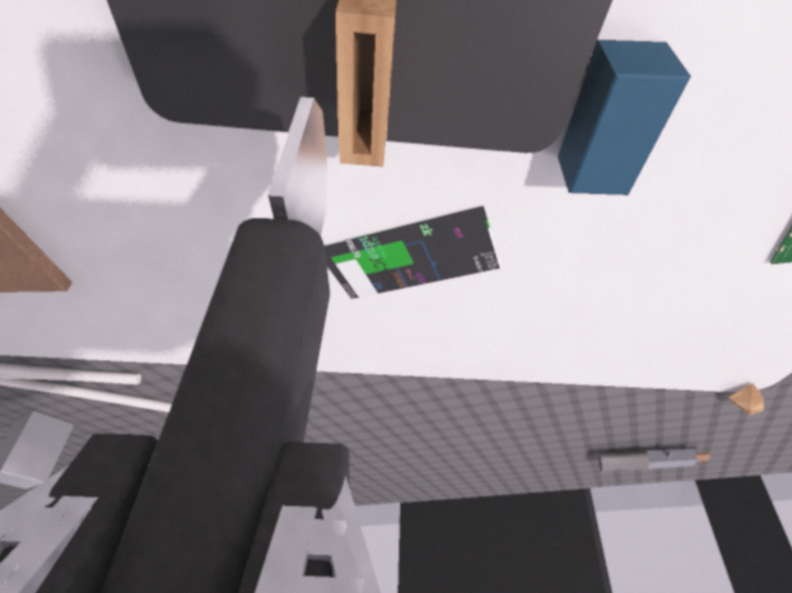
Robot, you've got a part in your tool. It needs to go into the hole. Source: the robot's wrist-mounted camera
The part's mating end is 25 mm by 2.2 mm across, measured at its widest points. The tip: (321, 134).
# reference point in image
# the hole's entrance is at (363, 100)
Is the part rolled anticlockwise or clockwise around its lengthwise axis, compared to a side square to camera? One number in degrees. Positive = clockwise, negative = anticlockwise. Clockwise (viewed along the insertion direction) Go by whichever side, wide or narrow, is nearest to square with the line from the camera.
-18
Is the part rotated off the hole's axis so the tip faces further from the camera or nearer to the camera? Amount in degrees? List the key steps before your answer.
If it were straight, the part would be seen about 35° from end-on
It's seen about 36° from end-on
Its back end leans 36 - 35 = 1° further from the camera, so its tip points nearer to the camera
So: 1 degree nearer
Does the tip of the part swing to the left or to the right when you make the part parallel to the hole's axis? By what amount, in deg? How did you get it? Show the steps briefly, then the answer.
Tip at (321, 134)
50 mm back along its center line: (262, 357)
If it were straight, that would be at (271, 354)
The difference has a component of 8.2 px to the left
At about 7.79 px/mm, that's 8.2 / 7.79 = 1.1 mm
Its back end leans asin(1.1 / 50) = 1° that way, so its tip points to the right
So: 1 degree left
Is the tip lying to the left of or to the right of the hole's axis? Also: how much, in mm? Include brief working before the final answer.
Tip at (321, 134), hole at (363, 100)
Gap along the axis ≈ 11.8 mm
Pushed straight in, it lands at (329, 102)
Its miss has a component of 32.8 px to the left
Scale that way ≈ 4.79 px/mm
Offset = 32.8 / 4.79 = 6.8 mm
So: 6.8 mm left
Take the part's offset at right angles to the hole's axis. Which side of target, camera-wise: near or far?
Far.
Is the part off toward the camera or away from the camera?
away from the camera
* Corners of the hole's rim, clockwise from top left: (353, 31), (376, 34), (371, 155), (352, 153)
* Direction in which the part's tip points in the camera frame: [0.06, -0.80, 0.60]
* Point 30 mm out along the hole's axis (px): (349, 192)
